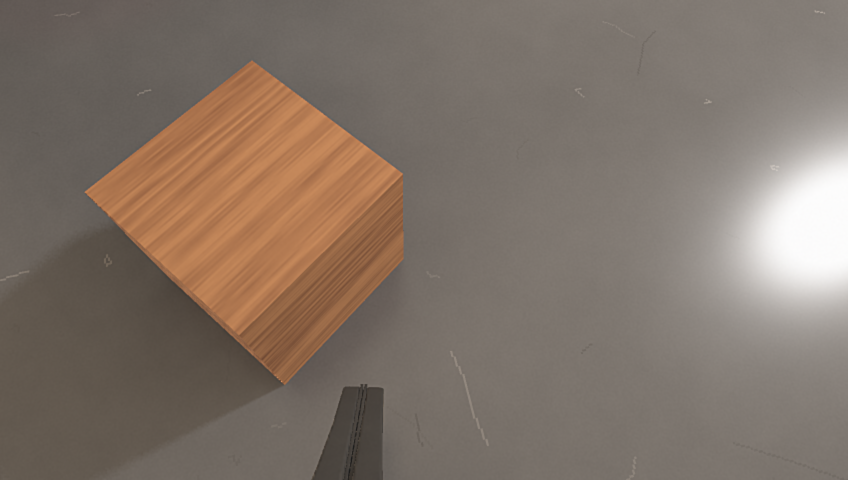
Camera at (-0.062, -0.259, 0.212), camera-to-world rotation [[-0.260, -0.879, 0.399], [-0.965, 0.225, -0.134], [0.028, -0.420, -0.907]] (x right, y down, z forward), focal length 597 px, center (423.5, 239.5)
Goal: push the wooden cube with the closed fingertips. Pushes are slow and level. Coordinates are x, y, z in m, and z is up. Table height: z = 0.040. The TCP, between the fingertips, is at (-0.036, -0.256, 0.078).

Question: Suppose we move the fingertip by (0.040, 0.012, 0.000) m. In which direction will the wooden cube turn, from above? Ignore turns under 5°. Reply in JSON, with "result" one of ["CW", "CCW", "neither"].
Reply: {"result": "neither"}

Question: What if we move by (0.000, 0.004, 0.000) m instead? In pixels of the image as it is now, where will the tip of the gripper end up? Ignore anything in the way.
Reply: (347, 403)

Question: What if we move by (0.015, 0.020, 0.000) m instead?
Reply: (262, 355)
